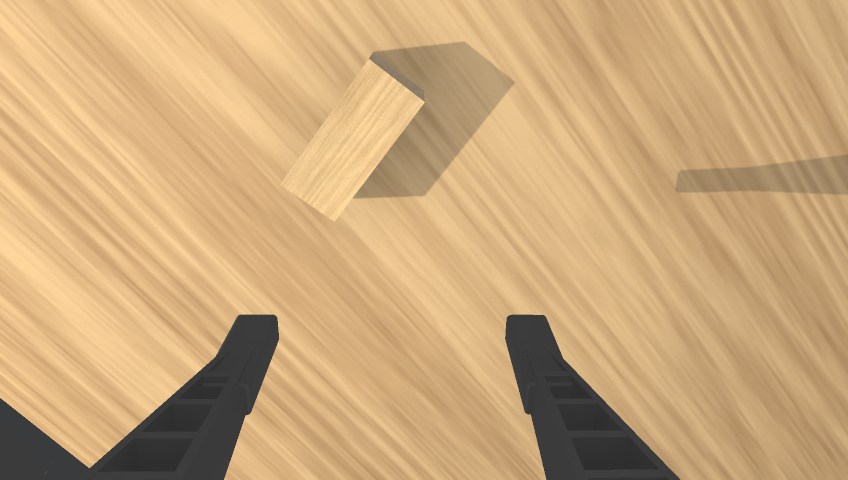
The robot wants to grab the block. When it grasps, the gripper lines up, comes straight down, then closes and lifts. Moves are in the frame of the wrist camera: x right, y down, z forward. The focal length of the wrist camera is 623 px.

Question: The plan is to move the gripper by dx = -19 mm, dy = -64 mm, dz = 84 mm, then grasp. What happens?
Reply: It's held firmly, and lifts cleanly.

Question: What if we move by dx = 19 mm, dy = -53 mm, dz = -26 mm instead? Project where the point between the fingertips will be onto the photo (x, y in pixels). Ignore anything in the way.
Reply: [471, 101]

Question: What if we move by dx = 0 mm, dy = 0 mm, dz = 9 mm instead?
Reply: [394, 323]
